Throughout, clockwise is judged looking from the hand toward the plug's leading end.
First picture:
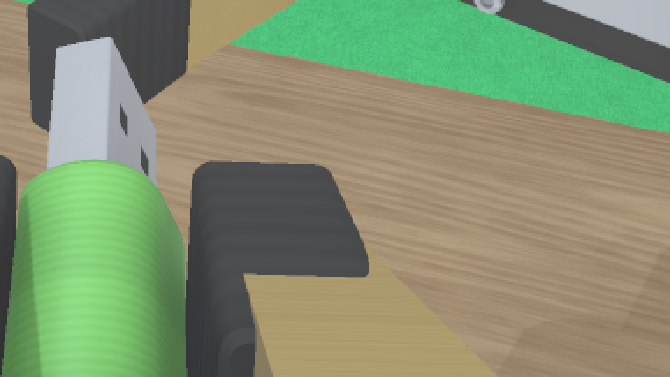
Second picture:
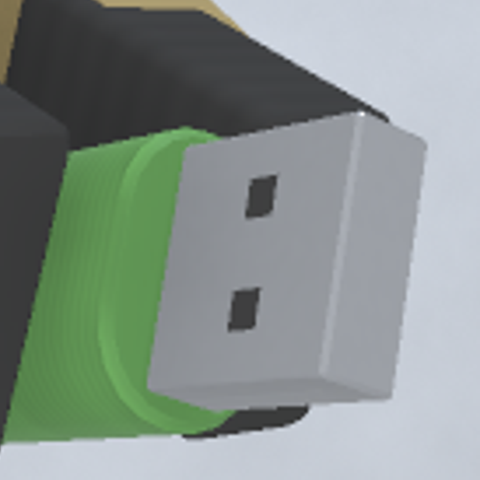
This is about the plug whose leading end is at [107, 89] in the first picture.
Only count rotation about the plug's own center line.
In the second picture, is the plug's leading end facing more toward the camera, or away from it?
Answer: Toward

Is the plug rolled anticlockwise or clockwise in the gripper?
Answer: Anticlockwise
